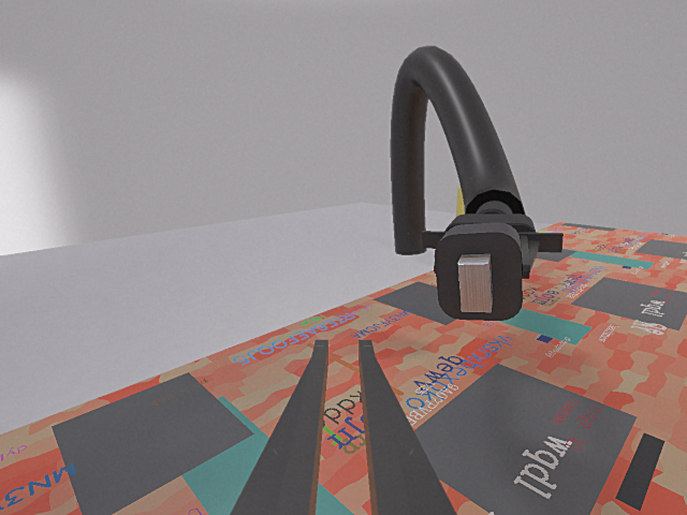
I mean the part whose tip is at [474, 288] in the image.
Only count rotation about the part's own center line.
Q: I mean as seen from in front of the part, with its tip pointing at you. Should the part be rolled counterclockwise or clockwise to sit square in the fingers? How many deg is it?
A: clockwise, 5 deg
